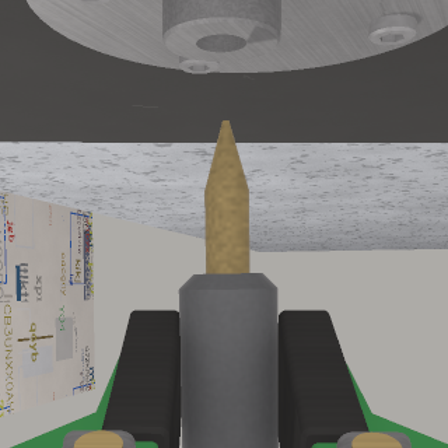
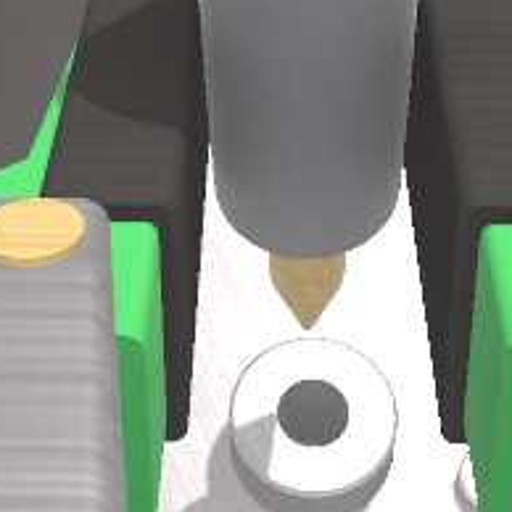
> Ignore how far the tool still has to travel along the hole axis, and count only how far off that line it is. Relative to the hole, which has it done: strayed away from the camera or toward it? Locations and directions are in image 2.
away
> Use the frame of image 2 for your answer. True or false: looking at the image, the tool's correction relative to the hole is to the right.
True
